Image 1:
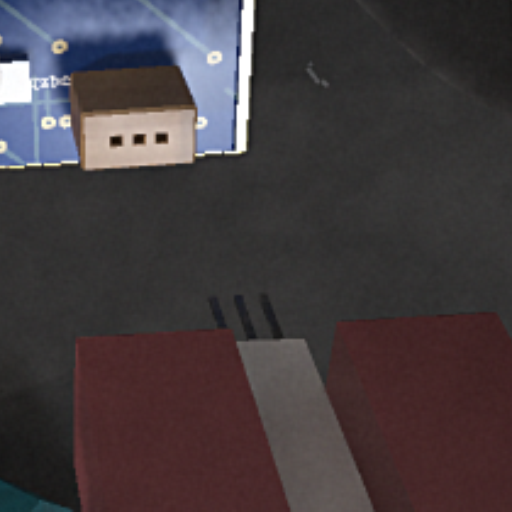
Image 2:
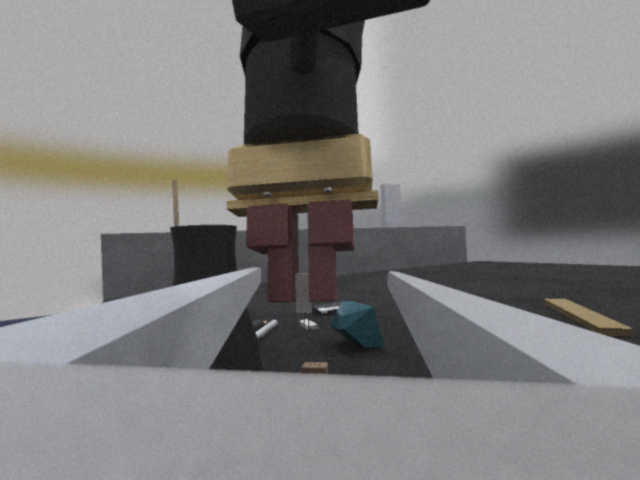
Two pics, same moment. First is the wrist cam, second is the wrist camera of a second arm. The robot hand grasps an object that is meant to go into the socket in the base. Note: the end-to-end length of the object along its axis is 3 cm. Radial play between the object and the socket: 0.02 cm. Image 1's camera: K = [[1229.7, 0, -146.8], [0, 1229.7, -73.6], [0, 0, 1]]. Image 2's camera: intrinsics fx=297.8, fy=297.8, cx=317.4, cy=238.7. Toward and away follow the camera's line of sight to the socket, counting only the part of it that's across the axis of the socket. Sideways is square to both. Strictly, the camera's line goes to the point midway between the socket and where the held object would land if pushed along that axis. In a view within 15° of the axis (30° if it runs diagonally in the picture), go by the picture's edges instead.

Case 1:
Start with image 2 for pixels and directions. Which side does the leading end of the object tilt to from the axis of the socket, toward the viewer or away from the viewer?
Away
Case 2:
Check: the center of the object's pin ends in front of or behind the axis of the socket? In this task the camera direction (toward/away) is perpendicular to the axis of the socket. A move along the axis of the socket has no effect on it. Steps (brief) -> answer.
Image 2: leading end at (304, 326), socket at (314, 364)
Image 1: leading end at (237, 297), socket at (139, 139)
Let g be the gap along the axis, d the offset away from image 2's camera, and s the offset to the right in image 2
s ≈ -5.2 mm
In image 2 it looks 20.1 mm out along the axis: 0.95 g + 0.31 d = 20.1
In image 1 it looks 18.0 mm out along the axis: 0.61 g + 0.79 d - 0.07 s = 18.0
Solving: g = 18.5 mm, d = 8.0 mm
=> Behind
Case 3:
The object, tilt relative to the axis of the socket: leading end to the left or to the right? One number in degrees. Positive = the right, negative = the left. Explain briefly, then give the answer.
Leading end at (304, 326)
20 mm back along its center line: (303, 290)
If it were straight, that would be at (303, 290)
The difference has a component of 0.9 px to the right
At about 1.76 px/mm, that's 0.9 / 1.76 = 0.5 mm
Its tail end leans asin(0.5 / 20) = 1° that way, so its leading end points to the left
=> -1
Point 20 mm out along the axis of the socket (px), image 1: (178, 258)
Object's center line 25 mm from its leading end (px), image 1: (308, 499)
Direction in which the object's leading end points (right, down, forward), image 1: [0.05, -0.41, 0.91]
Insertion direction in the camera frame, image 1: [0.01, -0.43, 0.90]
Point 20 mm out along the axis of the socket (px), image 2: (313, 326)
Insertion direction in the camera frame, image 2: [0.04, 1.00, -0.09]
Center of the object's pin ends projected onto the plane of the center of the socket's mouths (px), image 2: (305, 360)
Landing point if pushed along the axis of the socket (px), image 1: (194, 185)
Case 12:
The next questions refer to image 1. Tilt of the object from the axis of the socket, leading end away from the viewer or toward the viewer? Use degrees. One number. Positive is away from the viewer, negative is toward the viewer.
2
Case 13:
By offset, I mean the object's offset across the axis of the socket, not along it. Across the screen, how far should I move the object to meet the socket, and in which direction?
4.2 mm to the left
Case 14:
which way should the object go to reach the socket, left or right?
left
